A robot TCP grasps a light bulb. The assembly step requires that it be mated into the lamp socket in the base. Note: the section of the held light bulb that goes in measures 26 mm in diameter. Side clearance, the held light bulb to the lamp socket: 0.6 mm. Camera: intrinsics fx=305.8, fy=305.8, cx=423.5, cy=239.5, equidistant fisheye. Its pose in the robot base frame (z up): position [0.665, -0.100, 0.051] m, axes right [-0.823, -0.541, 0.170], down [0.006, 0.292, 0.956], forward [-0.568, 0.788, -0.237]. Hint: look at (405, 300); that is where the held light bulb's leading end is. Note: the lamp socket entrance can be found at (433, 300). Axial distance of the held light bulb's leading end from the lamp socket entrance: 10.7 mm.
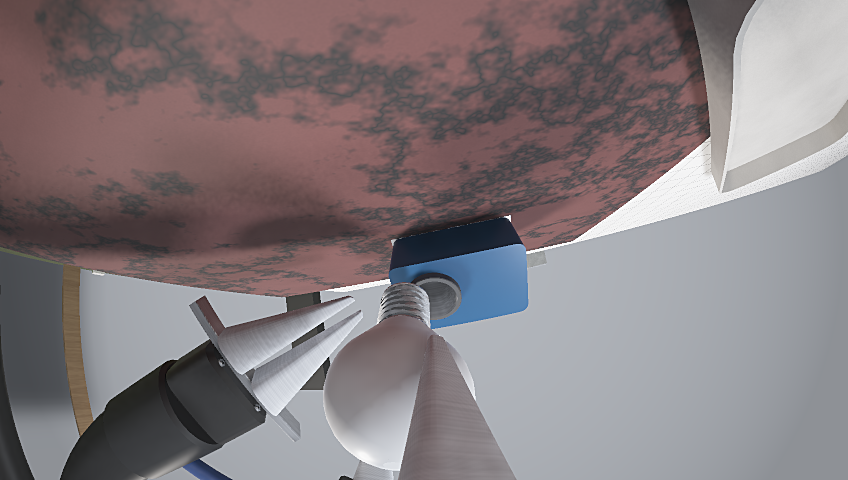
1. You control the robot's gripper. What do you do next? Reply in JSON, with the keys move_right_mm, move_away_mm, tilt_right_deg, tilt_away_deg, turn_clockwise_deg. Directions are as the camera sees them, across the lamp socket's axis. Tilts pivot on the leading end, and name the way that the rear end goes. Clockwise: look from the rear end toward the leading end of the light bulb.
{"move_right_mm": 15.7, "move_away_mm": 9.0, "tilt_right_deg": 0, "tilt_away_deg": 0, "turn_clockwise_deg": 0}
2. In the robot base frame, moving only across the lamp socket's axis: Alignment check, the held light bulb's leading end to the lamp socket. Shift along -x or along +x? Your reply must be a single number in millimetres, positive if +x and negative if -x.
-15
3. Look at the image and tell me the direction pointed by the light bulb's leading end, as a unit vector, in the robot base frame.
[-0.49, 0.55, -0.67]
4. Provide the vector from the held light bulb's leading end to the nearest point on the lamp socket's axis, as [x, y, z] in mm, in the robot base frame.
[-15.4, -2.5, 9.3]
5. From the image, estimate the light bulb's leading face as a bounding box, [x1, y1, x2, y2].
[383, 282, 427, 316]
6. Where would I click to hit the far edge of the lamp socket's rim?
(433, 317)
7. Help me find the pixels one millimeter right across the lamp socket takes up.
1.7
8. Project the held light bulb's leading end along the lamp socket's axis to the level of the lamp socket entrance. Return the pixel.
(406, 287)
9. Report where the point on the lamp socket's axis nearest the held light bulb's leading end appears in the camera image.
(434, 312)
